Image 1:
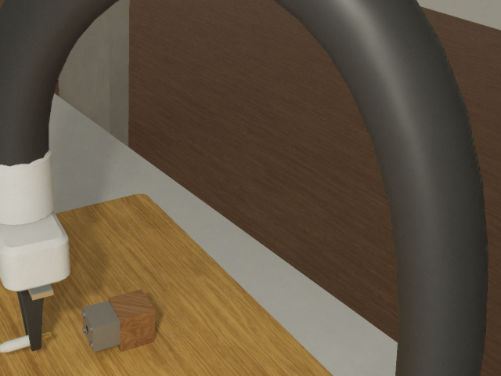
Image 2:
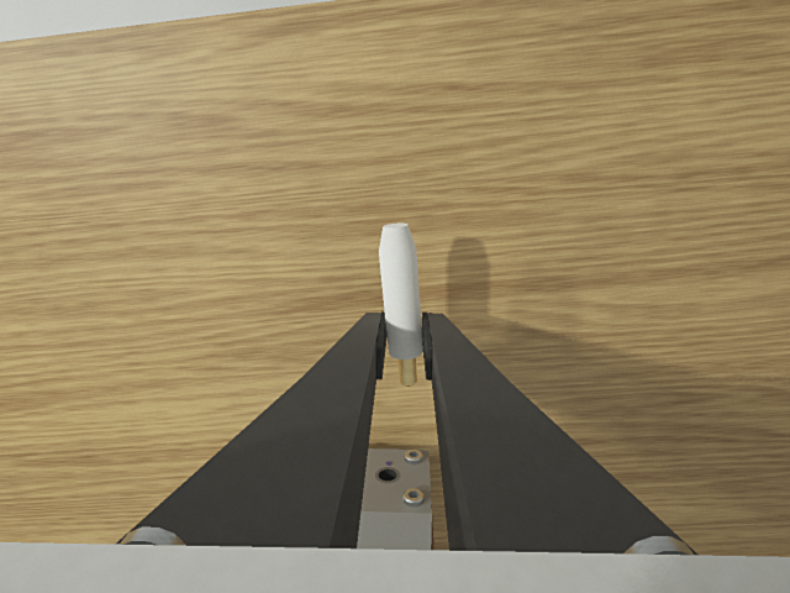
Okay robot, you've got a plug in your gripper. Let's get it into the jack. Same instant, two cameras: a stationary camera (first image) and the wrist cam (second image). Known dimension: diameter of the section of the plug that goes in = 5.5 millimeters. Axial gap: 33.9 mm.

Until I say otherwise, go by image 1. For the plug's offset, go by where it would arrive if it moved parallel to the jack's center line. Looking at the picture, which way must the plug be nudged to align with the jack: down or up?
Down

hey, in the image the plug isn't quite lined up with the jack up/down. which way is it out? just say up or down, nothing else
up

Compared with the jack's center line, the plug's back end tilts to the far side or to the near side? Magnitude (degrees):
6° to the near side

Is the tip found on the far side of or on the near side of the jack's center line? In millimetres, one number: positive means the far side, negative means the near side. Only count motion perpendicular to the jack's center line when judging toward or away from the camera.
4.9

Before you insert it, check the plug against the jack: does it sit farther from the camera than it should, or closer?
Farther
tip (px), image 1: [51, 333]
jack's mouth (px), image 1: [87, 328]
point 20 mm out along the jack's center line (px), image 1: [67, 334]
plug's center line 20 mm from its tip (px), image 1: [31, 339]
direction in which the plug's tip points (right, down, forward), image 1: [0.81, -0.16, 0.57]
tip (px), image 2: [408, 383]
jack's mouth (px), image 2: [387, 475]
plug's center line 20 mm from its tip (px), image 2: [403, 324]
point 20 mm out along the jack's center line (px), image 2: [387, 422]
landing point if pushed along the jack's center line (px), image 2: [407, 475]
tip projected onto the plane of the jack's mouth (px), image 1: [85, 324]

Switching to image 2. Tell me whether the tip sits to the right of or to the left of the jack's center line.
right

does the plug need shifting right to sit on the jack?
no
